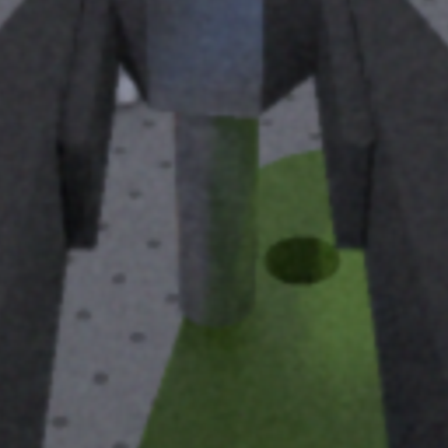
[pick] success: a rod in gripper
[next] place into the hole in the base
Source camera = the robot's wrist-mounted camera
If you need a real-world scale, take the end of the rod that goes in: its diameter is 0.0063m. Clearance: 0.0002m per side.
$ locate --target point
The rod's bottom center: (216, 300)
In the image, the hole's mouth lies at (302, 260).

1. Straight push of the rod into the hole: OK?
No. Tilt the rod's tail end 3 deg left, pivoting on its bottom. Shift the rod 7.2 mm right and 6.2 mm away from the camera. Then slide it straight in.
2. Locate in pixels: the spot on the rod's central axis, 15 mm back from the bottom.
(216, 153)
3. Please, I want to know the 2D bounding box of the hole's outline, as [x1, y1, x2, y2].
[263, 236, 340, 285]
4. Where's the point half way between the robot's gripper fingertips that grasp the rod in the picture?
(216, 26)
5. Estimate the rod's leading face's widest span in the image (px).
77 px
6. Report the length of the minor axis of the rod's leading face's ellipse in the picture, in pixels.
51 px
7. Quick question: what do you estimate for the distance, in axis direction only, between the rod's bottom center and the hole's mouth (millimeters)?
1.2 mm
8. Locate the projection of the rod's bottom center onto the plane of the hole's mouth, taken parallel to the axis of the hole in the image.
(217, 311)
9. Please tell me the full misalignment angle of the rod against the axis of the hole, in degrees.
3 deg
